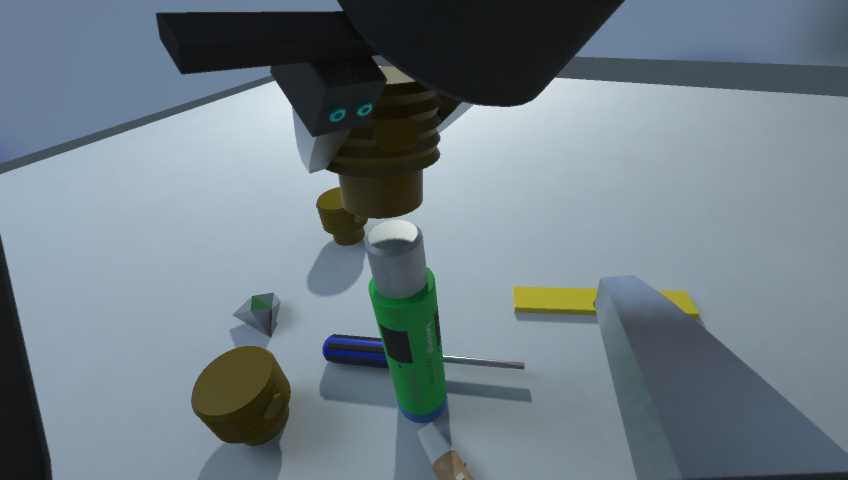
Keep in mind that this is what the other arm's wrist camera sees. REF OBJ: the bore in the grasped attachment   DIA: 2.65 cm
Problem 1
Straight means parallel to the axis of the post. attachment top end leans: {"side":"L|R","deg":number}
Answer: {"side":"R","deg":6}

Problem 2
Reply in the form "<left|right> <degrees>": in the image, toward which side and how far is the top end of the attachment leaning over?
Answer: right 6

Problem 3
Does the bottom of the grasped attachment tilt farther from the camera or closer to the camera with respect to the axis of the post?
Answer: closer

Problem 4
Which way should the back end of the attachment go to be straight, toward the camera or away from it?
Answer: Toward the camera, by 5°.

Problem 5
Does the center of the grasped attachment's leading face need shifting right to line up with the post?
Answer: yes

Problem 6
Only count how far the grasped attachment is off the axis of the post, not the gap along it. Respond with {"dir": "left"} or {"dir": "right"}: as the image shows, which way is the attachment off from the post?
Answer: {"dir": "left"}

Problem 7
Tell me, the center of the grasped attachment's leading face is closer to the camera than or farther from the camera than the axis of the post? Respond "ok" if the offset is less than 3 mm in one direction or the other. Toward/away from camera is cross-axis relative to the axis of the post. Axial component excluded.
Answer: farther
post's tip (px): (392, 234)
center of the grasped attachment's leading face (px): (382, 199)
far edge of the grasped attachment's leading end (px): (379, 184)
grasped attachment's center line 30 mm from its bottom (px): (377, 127)
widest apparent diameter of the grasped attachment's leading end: 81 px
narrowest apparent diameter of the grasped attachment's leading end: 35 px
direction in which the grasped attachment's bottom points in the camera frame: [0.01, 0.85, 0.53]
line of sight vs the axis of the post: 54 degrees
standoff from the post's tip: 14.1 mm
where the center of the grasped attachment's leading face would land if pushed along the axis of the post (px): (388, 227)
